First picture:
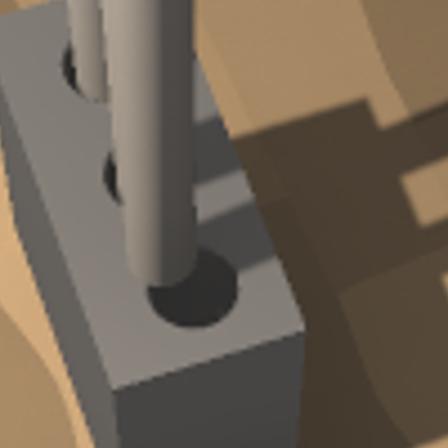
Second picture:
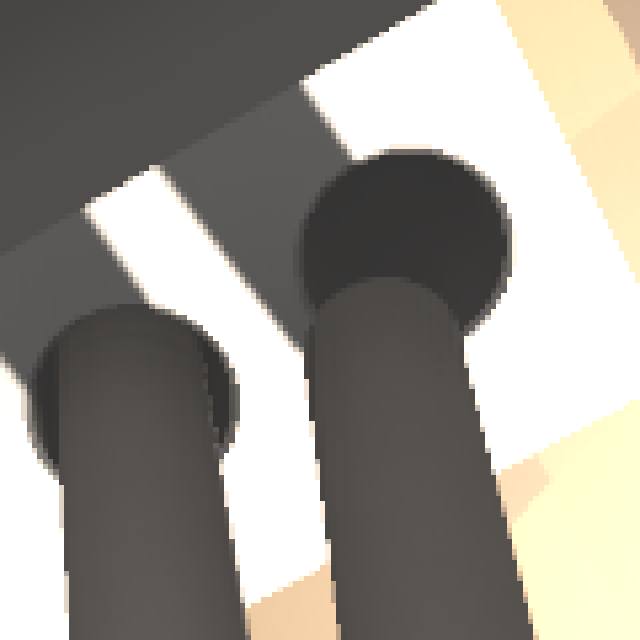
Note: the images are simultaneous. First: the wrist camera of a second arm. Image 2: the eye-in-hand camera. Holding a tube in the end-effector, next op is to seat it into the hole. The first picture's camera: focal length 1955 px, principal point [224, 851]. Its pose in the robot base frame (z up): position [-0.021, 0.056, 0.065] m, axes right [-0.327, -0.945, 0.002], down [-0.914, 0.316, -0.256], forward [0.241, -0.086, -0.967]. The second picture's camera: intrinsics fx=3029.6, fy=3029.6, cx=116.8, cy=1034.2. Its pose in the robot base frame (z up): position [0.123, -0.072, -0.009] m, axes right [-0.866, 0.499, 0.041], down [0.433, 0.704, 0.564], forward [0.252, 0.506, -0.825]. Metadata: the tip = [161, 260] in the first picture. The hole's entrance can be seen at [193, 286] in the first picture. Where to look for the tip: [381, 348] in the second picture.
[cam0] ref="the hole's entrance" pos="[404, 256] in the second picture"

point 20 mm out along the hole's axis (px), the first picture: [191, 213]
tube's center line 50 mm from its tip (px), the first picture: [152, 38]
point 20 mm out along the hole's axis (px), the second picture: [442, 367]
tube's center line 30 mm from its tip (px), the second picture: [417, 536]
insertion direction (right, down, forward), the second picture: [-0.04, -0.56, 0.82]
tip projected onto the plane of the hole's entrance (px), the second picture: [376, 331]
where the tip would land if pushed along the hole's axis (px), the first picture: [162, 270]
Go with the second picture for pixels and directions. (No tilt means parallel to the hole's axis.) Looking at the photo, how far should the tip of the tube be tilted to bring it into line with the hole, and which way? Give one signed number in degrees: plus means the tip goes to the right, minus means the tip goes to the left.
-2°
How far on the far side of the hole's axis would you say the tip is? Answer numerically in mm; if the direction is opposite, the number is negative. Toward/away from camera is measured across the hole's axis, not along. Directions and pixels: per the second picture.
4
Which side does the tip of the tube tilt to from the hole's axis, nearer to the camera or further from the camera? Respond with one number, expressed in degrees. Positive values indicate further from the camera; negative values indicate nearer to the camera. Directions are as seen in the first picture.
-2
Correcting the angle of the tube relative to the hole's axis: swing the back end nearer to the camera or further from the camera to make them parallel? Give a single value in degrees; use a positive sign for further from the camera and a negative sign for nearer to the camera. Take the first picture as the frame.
-2
